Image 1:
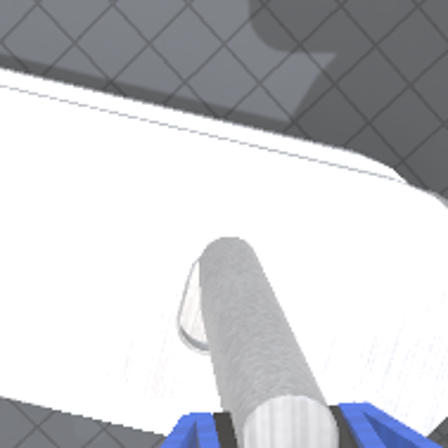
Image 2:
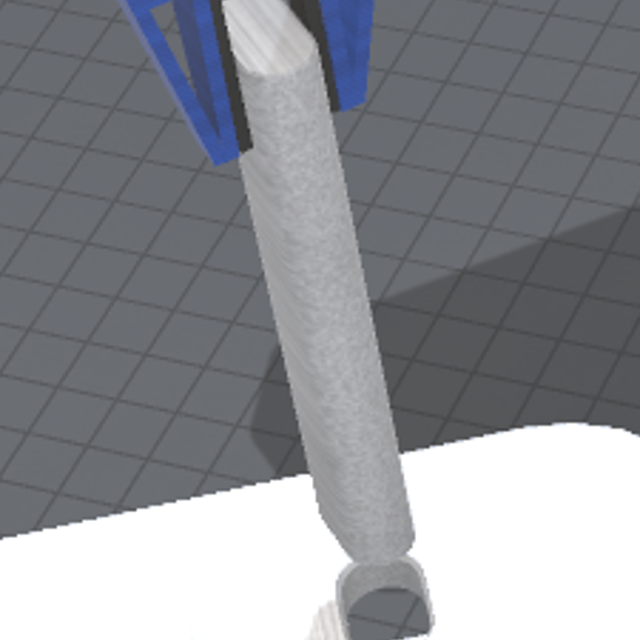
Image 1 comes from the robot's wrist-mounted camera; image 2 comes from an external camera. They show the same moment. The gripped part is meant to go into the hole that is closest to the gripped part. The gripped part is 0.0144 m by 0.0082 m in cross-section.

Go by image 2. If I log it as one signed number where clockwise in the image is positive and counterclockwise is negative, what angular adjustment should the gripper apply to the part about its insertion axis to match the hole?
18°
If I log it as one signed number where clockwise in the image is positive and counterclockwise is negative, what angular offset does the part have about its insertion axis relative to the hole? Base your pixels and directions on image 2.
-18°
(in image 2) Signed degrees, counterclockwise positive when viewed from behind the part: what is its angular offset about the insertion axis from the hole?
+18
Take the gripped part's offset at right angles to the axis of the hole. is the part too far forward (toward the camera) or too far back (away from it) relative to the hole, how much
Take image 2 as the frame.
too far back, 4.5 mm
